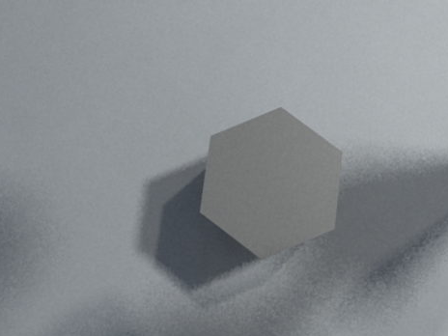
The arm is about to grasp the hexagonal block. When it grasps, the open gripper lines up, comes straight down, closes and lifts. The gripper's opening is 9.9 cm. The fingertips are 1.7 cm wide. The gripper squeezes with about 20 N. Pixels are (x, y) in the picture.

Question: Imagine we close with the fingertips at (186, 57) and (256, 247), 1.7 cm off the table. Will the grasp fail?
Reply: Yes
